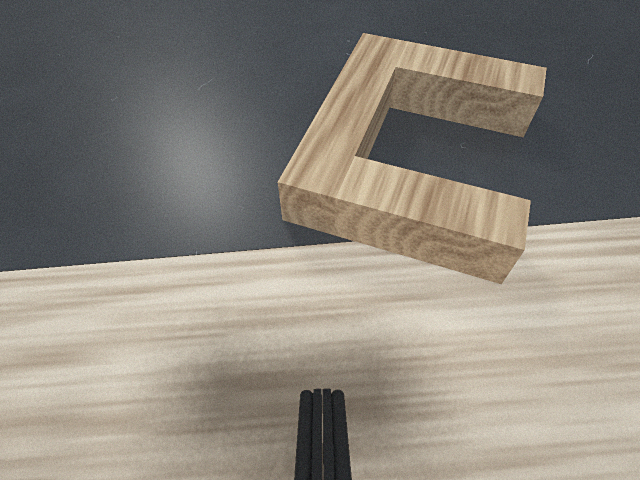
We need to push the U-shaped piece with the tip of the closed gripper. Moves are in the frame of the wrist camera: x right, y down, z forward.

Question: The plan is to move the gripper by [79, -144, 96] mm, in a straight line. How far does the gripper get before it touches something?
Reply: About 61 mm

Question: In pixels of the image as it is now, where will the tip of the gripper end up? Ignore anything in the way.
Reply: [489, 32]

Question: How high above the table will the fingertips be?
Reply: 18 mm

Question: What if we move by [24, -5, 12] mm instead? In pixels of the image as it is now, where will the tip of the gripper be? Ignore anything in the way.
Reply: [408, 388]

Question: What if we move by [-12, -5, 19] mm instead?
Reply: [282, 378]

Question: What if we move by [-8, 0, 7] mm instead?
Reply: [293, 412]

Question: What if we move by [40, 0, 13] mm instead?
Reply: [463, 403]

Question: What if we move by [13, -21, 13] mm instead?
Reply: [367, 330]
